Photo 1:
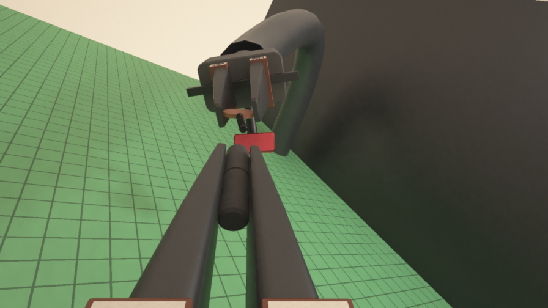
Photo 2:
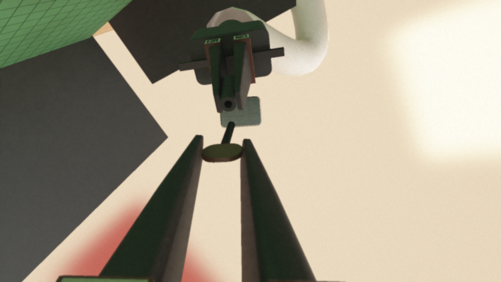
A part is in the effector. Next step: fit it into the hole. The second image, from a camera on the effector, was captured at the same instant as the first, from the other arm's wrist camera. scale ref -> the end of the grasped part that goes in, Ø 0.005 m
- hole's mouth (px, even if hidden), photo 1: [237, 153]
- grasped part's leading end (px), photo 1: [243, 129]
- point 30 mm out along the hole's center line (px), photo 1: [239, 130]
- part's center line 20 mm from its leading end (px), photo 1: [240, 120]
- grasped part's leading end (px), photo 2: [231, 124]
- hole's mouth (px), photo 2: [228, 104]
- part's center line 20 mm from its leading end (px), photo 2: [227, 137]
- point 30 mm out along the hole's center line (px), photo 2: [226, 125]
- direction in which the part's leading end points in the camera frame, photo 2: [0.06, -0.45, 0.89]
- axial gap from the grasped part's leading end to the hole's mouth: 24 mm
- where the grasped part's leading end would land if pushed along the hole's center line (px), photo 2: [232, 108]
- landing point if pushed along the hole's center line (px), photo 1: [242, 148]
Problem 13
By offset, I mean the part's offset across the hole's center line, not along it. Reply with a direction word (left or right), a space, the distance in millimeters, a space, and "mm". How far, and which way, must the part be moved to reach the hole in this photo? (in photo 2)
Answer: left 3 mm
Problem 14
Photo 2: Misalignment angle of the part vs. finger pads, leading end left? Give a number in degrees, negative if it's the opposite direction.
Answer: -7
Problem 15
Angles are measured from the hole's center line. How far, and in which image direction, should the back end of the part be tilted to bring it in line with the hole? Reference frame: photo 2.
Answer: 7° to the right
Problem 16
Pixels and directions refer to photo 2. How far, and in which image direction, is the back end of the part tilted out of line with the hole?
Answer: 7° to the left
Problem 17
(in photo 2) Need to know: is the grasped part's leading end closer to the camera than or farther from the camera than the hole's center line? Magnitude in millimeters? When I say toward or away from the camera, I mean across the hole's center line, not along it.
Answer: 3 mm farther
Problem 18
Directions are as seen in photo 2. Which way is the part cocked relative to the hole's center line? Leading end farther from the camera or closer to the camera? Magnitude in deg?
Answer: 6° farther
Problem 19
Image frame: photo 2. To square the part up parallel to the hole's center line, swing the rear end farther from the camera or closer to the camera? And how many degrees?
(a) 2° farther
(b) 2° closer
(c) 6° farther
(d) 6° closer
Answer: c
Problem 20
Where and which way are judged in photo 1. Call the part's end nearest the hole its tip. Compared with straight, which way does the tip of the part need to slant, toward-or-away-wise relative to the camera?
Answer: Away from the camera
